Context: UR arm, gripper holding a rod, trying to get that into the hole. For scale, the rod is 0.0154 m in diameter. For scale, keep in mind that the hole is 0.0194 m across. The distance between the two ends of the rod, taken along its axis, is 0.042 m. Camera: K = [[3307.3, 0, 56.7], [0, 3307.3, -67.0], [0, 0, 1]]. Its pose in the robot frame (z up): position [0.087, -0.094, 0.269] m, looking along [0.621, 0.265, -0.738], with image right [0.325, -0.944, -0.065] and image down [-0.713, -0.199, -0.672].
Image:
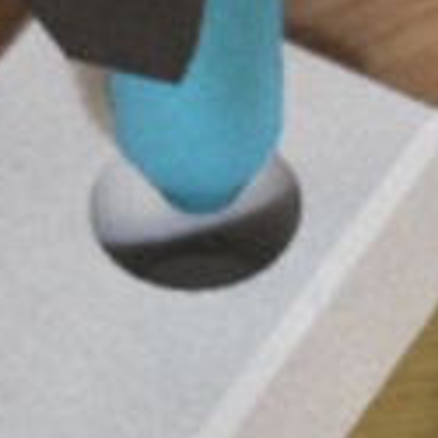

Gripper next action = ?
It's lined up and straight, so guide it straight in.
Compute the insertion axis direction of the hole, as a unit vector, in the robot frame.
[0.00, 0.00, -1.00]
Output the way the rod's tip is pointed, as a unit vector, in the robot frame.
[0.00, 0.00, -1.00]
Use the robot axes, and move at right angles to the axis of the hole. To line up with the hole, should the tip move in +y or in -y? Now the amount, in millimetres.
0 mm
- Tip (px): (200, 183)
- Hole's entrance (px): (195, 205)
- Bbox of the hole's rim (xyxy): [89, 123, 301, 291]
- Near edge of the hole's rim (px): (200, 291)
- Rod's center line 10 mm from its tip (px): (196, 113)
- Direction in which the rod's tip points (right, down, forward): [0.07, 0.67, 0.74]
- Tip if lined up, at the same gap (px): (194, 188)
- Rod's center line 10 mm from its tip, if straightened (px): (196, 113)
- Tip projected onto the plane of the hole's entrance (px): (201, 200)
